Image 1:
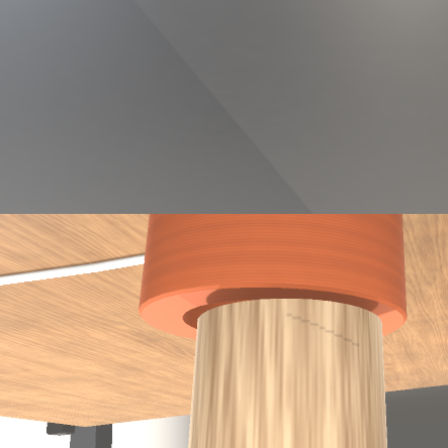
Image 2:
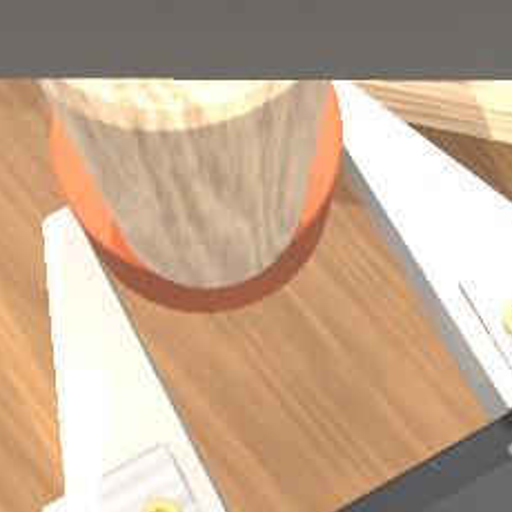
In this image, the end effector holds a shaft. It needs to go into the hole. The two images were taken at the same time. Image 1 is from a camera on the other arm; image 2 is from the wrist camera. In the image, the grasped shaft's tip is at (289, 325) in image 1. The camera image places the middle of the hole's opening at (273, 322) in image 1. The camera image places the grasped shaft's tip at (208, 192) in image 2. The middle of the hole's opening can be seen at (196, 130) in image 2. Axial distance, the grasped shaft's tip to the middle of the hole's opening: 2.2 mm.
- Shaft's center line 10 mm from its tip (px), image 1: (288, 407)
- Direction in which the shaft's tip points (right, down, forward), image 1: [0.00, -0.89, 0.45]
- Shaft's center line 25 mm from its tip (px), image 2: (202, 152)
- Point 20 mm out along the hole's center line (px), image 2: (188, 86)
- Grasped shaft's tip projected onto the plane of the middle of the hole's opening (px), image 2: (208, 196)
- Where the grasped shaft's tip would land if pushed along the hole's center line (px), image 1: (290, 308)
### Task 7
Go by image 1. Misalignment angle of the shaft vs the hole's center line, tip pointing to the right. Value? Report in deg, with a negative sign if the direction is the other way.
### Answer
-1
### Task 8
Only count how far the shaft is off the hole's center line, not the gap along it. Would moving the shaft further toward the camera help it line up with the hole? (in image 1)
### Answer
No
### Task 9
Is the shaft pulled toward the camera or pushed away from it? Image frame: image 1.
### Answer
pulled
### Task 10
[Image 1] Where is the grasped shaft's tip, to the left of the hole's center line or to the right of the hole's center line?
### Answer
Right
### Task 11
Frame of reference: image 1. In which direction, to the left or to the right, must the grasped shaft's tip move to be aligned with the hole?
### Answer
Left
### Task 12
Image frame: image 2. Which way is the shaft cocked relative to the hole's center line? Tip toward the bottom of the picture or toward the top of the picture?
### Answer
Up
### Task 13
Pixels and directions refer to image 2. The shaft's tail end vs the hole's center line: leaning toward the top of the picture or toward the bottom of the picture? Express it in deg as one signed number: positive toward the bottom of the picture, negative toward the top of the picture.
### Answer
+2
